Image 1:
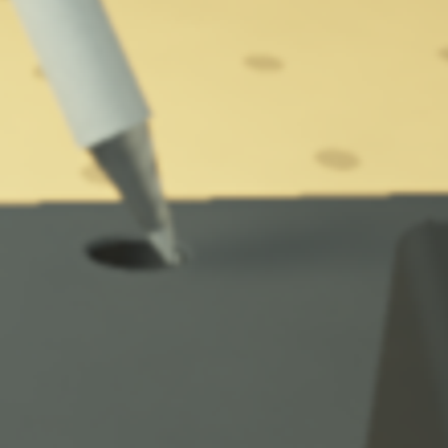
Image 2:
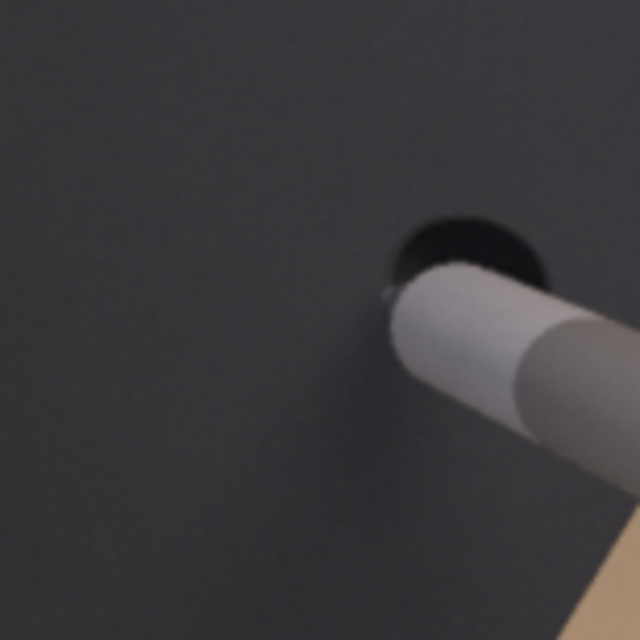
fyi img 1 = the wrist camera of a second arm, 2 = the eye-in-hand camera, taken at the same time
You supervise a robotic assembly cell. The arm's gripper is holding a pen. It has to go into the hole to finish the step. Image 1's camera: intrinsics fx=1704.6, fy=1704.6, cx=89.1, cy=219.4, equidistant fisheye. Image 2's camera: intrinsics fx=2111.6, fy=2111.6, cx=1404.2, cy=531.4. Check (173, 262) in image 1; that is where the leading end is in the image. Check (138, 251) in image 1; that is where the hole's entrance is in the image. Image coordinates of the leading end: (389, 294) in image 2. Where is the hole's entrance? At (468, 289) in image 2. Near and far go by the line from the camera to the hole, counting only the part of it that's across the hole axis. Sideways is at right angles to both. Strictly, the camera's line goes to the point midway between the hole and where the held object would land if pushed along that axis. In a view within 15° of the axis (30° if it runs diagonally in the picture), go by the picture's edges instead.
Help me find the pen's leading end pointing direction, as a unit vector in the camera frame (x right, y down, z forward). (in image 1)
[0.41, 0.91, 0.05]
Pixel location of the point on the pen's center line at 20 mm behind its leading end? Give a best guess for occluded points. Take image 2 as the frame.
(487, 341)
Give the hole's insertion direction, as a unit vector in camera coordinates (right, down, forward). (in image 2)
[-0.23, -0.47, 0.85]
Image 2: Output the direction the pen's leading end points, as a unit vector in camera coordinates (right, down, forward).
[-0.66, -0.23, 0.71]
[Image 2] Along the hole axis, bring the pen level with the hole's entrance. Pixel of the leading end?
(390, 293)
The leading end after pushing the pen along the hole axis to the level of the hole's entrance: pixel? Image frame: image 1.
(173, 265)
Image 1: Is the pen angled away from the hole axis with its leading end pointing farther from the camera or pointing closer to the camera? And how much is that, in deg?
14 deg closer
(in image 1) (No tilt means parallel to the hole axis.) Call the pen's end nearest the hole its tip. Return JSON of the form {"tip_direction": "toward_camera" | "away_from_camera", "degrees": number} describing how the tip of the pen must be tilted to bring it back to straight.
{"tip_direction": "away_from_camera", "degrees": 14}
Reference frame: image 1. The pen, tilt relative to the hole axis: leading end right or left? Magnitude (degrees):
26 deg right
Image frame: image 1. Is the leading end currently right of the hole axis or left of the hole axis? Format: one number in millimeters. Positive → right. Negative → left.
3.7
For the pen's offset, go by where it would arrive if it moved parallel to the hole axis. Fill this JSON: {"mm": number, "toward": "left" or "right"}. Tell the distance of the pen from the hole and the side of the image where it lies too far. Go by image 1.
{"mm": 3.7, "toward": "right"}
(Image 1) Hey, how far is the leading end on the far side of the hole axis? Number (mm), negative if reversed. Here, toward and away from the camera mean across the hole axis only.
-3.8
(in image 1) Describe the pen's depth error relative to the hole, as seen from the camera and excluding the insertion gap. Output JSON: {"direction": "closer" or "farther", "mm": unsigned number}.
{"direction": "closer", "mm": 3.8}
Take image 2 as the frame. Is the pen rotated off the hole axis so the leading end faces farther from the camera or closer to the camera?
Farther
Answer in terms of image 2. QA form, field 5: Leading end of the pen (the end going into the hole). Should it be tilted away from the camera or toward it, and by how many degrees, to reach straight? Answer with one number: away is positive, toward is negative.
-23°
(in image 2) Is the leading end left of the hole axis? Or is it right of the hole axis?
Left
